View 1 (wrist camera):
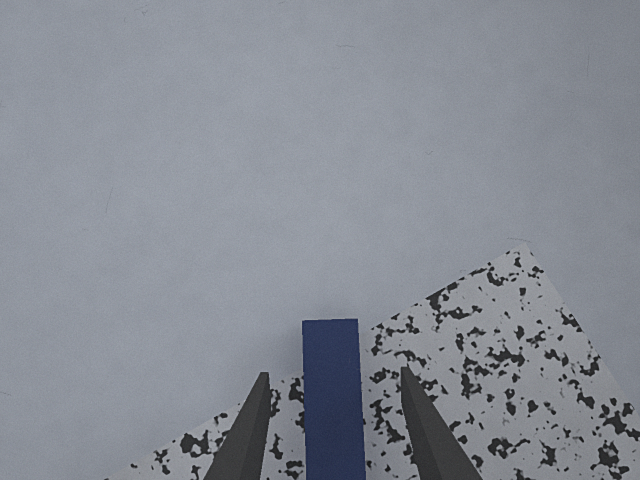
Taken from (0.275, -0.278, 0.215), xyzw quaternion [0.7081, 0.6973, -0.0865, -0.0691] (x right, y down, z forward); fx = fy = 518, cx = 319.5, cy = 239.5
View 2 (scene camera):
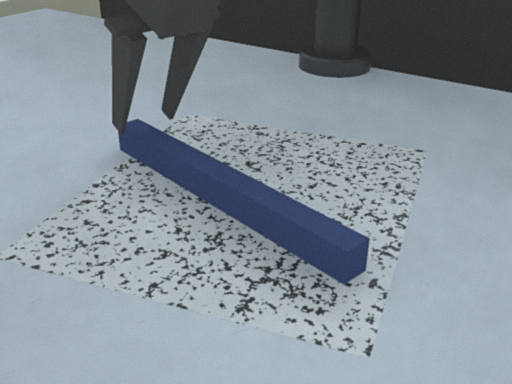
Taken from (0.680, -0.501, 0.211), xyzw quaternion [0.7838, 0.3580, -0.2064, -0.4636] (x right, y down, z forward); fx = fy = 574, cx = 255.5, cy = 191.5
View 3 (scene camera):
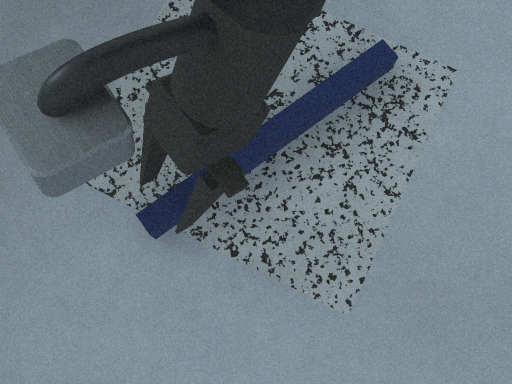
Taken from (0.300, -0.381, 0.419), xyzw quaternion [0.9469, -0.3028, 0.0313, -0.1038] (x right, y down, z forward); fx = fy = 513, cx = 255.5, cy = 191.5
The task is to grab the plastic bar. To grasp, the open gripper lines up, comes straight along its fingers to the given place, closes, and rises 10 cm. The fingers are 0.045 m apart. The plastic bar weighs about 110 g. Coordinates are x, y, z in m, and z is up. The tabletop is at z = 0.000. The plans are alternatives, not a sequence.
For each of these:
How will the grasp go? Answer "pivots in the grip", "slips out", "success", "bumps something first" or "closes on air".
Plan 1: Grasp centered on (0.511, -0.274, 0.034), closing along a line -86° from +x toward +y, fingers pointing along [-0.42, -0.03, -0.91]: closes on air
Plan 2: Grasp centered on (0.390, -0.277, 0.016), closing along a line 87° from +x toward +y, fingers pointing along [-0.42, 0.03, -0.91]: success
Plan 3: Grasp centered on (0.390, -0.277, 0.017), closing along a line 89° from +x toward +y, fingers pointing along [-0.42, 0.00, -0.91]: success
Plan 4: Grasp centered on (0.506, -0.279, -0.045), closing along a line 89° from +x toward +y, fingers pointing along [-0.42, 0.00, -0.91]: bumps something first
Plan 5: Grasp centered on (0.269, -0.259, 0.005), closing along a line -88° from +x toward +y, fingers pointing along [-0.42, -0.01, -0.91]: bumps something first
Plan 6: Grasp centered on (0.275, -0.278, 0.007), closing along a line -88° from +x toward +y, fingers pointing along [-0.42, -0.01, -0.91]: success
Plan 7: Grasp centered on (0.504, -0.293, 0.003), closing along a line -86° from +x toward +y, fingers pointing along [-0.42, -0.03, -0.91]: bumps something first
